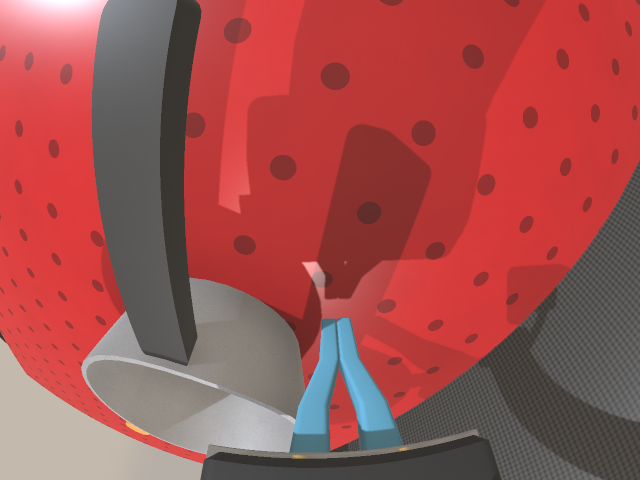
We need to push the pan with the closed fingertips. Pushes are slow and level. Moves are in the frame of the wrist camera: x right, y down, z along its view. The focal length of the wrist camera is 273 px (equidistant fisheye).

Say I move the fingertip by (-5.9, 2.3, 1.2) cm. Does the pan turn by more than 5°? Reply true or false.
false

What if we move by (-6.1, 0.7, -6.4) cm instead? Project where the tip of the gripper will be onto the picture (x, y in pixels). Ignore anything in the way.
(180, 387)

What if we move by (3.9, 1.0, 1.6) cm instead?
(396, 330)

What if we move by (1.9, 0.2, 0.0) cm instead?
(369, 327)

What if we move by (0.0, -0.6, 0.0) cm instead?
(336, 315)

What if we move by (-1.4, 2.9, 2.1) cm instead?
(313, 356)
